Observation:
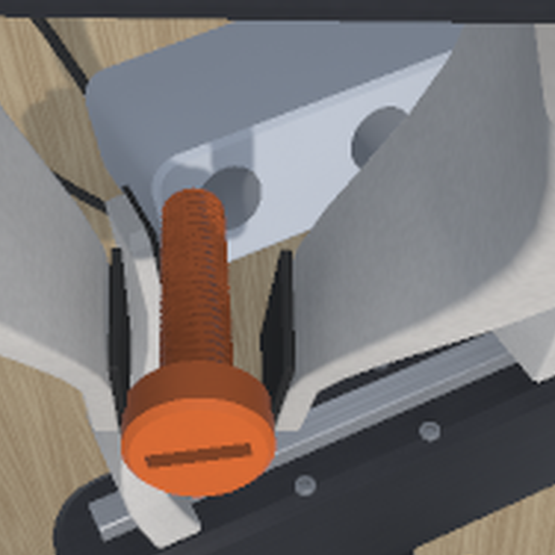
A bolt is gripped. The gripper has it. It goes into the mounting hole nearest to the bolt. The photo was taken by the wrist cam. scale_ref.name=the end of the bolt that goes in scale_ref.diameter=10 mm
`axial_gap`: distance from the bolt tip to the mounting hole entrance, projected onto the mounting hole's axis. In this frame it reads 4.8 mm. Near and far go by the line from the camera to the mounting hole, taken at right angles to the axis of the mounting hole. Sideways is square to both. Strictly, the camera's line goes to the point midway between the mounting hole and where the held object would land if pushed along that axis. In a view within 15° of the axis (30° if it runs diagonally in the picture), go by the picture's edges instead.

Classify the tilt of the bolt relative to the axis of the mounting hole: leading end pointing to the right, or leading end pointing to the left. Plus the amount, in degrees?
Right, 22 degrees
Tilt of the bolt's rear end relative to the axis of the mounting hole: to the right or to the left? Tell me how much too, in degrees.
Left, 22 degrees
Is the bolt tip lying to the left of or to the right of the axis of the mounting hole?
Left
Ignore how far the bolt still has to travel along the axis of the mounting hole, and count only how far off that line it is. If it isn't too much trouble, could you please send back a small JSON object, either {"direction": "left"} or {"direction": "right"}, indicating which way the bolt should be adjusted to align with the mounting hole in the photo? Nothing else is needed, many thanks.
{"direction": "right"}
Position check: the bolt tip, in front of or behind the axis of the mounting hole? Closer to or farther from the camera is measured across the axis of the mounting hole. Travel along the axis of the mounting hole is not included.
In front
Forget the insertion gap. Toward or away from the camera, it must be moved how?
Away from the camera
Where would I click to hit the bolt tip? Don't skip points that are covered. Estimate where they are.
(193, 212)
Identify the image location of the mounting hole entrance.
(229, 199)
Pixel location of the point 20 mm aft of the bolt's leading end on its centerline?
(195, 301)
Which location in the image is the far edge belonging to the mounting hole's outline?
(247, 221)
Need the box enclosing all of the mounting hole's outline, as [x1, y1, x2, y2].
[197, 166, 261, 230]
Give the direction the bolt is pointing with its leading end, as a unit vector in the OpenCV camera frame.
[-0.02, -0.76, 0.65]
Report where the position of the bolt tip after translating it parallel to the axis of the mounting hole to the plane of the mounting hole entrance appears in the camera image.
(182, 198)
